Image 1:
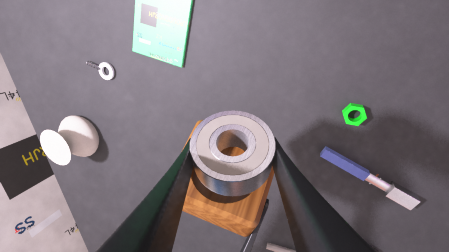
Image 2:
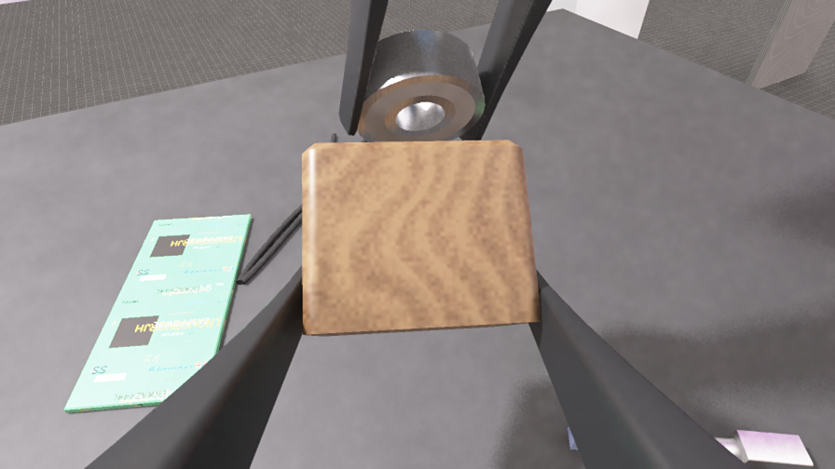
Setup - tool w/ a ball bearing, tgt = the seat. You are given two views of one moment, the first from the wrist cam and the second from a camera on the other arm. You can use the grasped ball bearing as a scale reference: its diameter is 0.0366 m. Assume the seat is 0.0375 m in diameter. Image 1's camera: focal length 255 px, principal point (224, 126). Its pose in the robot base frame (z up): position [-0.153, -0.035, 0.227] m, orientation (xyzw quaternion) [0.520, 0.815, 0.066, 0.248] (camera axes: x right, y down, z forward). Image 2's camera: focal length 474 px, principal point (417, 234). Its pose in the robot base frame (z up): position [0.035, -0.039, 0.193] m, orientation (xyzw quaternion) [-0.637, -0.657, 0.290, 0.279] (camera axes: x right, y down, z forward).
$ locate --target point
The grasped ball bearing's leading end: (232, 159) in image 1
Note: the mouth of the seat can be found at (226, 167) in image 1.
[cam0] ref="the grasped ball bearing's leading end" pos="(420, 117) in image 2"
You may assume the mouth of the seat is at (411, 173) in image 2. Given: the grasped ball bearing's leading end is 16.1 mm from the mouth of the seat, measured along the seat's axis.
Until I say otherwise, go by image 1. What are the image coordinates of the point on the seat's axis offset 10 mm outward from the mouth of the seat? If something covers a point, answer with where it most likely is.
(226, 160)
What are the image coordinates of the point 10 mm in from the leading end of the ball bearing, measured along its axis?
(232, 147)
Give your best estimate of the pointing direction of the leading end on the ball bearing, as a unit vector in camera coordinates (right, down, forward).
[0.03, 0.61, 0.79]
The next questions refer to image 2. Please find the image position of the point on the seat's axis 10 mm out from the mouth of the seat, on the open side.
(409, 139)
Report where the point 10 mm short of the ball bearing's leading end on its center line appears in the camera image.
(414, 87)
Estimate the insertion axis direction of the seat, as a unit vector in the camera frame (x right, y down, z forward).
[0.06, 0.98, -0.21]
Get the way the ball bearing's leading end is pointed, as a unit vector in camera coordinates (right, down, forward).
[0.15, 0.94, -0.32]
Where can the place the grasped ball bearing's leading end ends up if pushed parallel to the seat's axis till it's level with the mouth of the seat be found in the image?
(423, 171)
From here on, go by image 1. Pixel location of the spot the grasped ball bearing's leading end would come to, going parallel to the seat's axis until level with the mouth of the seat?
(231, 170)
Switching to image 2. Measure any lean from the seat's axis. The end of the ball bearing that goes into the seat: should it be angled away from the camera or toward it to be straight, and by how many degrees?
Away from the camera, 6°
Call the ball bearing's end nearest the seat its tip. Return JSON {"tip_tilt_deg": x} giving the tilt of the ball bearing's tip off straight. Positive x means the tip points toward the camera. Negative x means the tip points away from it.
{"tip_tilt_deg": 6}
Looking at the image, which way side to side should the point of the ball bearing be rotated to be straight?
Left
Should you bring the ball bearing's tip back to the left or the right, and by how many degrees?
The left, 6°
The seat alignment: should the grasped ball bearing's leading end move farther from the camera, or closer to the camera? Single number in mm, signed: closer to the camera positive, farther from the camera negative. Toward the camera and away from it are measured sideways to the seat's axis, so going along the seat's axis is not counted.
-0.4
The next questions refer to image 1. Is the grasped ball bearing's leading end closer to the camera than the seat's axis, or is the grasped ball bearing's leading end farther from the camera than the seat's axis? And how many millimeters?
1.8 mm closer
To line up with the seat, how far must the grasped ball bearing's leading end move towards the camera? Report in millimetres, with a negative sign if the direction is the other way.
-1.8
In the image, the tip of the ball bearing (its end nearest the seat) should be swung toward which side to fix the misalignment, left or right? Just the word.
left
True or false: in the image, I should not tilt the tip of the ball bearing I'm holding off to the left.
False
